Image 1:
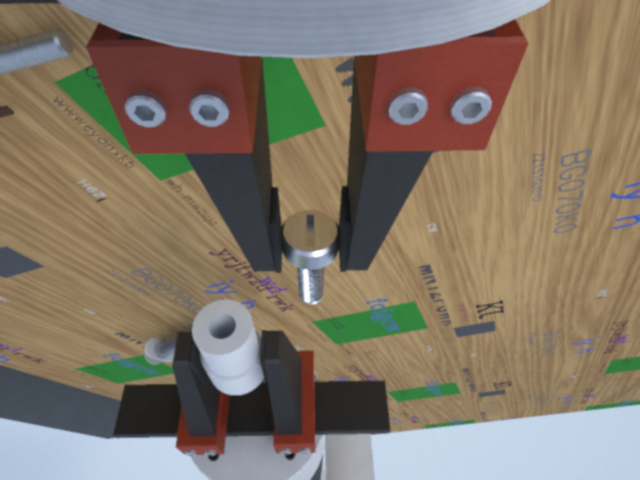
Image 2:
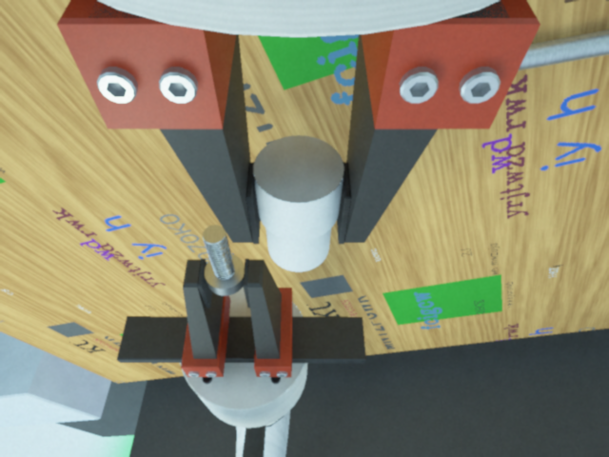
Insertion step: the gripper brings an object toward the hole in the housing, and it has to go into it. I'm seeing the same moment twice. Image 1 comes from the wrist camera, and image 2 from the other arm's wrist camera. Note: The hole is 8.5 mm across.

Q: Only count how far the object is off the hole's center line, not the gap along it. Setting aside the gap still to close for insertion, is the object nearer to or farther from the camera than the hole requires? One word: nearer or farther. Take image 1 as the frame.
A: farther

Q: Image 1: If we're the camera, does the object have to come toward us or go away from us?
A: toward us

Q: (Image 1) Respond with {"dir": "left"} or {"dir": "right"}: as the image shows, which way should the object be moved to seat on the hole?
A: {"dir": "left"}

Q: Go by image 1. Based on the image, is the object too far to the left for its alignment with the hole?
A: No
